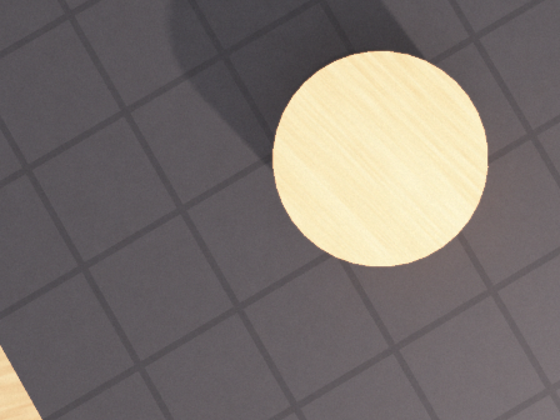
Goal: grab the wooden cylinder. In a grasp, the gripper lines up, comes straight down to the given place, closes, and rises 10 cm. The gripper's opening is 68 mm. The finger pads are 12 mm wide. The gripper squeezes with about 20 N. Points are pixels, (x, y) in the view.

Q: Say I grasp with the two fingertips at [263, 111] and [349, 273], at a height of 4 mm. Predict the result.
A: It slips out as the fingers close.
